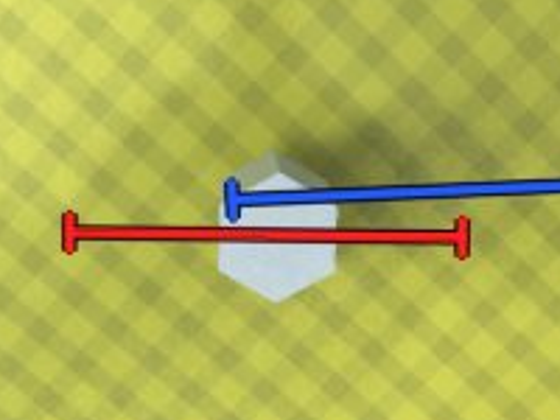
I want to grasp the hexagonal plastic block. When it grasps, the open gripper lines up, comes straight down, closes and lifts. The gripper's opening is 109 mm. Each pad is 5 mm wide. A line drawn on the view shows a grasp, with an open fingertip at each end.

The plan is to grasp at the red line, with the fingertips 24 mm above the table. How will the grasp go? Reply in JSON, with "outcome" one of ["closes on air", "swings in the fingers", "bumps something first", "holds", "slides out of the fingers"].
{"outcome": "holds"}
